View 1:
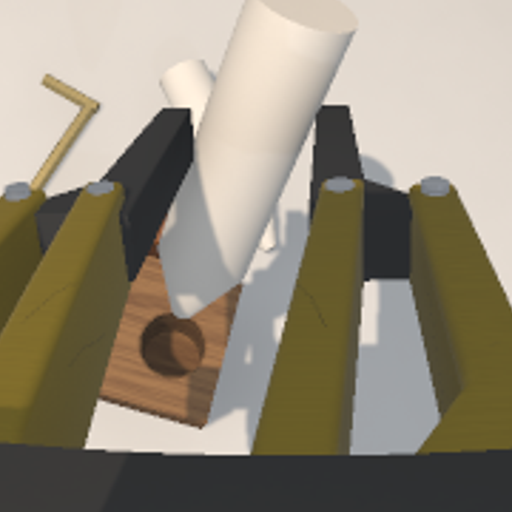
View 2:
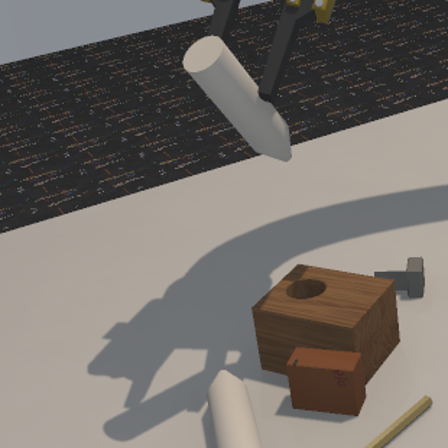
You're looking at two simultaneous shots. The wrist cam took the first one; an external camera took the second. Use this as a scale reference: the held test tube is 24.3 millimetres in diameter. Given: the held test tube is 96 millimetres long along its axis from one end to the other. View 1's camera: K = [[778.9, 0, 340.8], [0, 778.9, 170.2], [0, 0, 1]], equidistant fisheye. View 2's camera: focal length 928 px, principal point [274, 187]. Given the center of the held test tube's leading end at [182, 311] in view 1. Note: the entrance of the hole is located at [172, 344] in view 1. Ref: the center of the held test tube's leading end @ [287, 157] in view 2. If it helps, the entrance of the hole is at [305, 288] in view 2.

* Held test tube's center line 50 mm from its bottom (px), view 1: [236, 172]
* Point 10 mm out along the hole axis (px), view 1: [173, 340]
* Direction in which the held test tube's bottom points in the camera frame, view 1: [-0.38, 0.77, 0.51]
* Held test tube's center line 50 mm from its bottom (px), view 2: [246, 106]
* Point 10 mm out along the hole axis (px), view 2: [303, 274]
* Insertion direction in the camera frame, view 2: [0.13, 0.91, 0.39]
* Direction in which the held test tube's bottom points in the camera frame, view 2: [0.47, 0.54, 0.70]
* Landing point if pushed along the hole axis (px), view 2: [304, 285]
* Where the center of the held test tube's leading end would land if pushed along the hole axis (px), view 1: [176, 353]
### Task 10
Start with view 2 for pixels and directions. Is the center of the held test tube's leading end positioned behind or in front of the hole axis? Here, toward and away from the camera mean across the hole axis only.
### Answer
Behind
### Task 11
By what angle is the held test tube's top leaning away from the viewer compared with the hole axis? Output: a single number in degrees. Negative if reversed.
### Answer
-27
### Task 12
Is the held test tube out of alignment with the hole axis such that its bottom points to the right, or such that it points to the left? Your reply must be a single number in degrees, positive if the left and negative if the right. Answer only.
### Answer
-22
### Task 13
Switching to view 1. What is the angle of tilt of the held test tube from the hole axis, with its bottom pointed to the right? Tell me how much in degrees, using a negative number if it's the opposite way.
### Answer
-12
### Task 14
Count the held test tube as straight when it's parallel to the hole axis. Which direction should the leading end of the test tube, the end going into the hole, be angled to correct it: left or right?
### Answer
right
